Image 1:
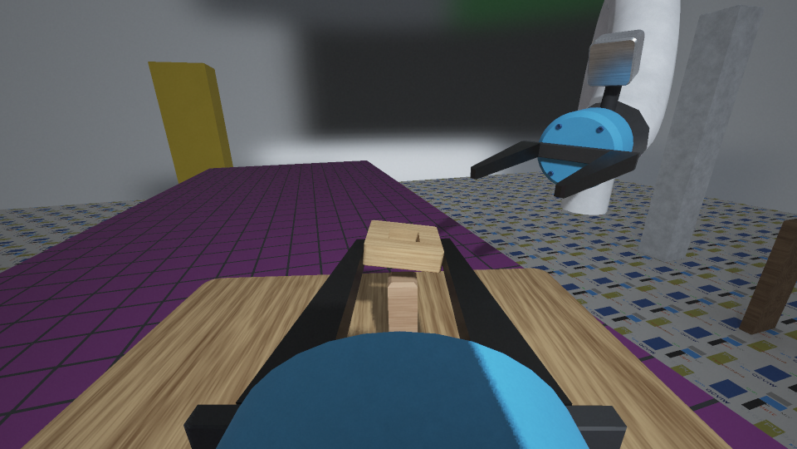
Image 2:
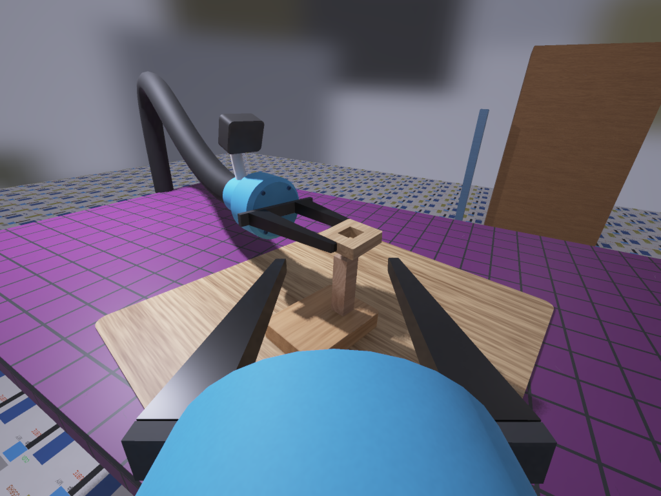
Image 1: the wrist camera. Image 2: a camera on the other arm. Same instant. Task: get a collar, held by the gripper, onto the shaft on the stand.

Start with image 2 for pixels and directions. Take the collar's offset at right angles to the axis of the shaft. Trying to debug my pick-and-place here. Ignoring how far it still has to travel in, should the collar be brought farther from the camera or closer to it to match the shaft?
Farther
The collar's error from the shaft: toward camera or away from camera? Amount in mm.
Toward camera, 3 mm.
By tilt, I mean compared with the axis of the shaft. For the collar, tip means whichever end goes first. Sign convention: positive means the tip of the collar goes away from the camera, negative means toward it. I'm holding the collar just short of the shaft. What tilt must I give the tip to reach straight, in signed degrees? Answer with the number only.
-5.6
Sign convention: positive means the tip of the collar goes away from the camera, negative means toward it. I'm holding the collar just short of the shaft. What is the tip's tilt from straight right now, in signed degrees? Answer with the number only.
5.6
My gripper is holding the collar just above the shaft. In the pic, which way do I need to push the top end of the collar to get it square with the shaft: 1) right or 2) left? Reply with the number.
1
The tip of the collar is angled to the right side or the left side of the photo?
It is angled to the right side.
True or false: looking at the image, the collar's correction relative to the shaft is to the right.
False
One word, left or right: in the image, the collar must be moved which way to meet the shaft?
left
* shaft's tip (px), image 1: x=402, y=276
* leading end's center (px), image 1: x=401, y=253
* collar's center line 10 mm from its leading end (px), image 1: x=403, y=236
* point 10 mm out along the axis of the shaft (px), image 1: x=402, y=260
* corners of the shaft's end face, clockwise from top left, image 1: x=391, y=271, x=412, y=271, x=413, y=282, x=391, y=282
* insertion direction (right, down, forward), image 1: [0.02, 0.94, 0.33]
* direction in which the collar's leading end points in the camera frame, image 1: [-0.11, 0.94, 0.32]
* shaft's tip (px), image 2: x=346, y=254
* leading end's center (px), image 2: x=350, y=243
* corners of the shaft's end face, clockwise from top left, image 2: x=336, y=253, x=345, y=250, x=355, y=254, x=346, y=258
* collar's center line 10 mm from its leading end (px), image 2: x=350, y=233
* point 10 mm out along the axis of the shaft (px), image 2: x=346, y=244
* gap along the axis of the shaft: 13 mm
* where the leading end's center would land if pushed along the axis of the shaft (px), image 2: x=350, y=255
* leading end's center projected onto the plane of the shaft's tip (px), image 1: x=402, y=273
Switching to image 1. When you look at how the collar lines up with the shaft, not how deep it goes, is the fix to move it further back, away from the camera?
No
